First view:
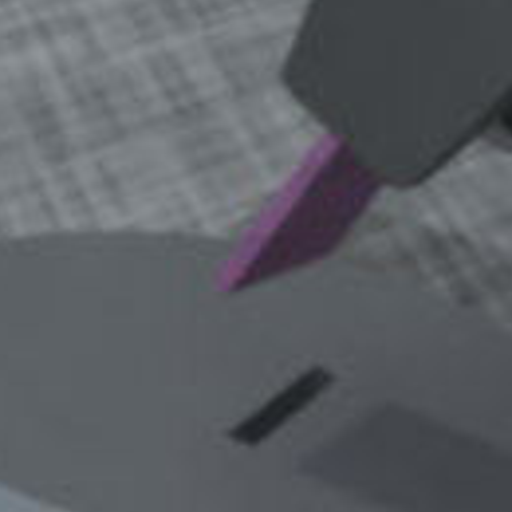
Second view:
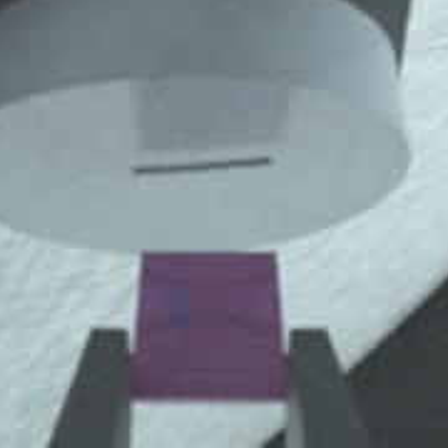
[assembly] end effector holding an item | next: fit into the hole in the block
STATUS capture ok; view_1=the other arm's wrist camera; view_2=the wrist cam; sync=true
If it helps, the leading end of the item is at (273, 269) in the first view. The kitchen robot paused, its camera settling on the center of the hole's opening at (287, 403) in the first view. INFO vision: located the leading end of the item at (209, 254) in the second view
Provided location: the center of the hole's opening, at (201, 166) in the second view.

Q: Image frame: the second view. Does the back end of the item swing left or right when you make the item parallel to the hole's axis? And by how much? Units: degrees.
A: 2.0° right
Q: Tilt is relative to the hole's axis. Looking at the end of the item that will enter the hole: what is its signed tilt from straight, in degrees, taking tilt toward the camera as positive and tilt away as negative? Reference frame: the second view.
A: -25.5°
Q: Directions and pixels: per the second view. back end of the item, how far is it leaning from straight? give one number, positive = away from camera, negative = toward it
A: -25.5°
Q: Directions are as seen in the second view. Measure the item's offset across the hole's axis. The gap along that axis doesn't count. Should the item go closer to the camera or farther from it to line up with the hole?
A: Closer
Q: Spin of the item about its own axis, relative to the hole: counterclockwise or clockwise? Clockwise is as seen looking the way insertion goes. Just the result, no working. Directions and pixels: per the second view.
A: Clockwise
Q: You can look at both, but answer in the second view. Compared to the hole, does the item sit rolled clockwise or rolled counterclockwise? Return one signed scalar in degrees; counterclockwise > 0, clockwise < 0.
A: -6.5
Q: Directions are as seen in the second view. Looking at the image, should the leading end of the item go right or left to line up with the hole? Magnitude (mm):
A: 0.7 mm left
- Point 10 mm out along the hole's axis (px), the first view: (301, 324)
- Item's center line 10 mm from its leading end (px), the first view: (321, 206)
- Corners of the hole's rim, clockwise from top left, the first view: (225, 435), (316, 364), (343, 374), (254, 446)
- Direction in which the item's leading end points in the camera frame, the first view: [-0.55, 0.72, 0.41]
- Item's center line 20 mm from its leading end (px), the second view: (209, 342)
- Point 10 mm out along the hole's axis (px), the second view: (203, 217)
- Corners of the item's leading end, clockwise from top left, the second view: (140, 250), (277, 250), (276, 257), (141, 257)
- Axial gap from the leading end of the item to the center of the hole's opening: 15.6 mm
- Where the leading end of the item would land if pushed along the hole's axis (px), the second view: (205, 175)
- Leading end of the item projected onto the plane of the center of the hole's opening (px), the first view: (251, 391)
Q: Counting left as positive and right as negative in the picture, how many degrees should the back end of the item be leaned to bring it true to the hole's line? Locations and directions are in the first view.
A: 23.7°
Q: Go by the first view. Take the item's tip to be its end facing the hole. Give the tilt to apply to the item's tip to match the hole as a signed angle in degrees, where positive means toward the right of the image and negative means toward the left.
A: +23.7°
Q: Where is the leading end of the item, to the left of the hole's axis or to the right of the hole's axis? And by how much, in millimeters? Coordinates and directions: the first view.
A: 4.3 mm left
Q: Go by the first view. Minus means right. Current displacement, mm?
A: 4.3 mm
